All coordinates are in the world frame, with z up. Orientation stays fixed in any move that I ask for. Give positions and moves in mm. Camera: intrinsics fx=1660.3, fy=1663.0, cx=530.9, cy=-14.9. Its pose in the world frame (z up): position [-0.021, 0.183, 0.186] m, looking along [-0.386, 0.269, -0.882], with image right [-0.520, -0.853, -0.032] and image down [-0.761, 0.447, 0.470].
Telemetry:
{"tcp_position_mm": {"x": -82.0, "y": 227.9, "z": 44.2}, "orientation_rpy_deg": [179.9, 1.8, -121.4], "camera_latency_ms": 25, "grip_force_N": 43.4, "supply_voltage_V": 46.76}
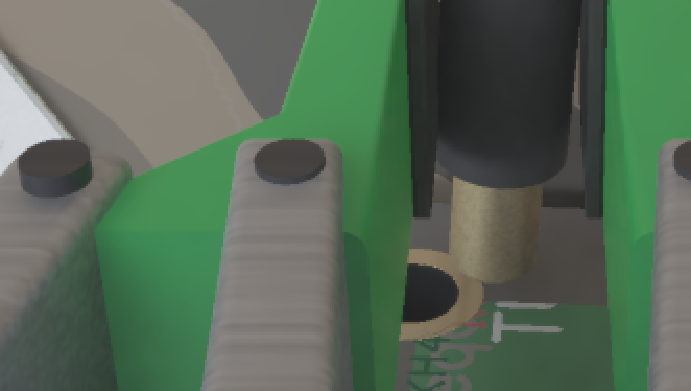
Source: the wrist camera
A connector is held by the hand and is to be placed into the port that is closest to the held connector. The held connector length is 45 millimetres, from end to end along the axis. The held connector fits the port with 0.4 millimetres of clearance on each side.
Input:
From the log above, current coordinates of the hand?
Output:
{"x": -82.0, "y": 227.9, "z": 44.2}
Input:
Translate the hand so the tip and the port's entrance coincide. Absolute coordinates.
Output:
{"x": -80.7, "y": 236.7, "z": 44.7}
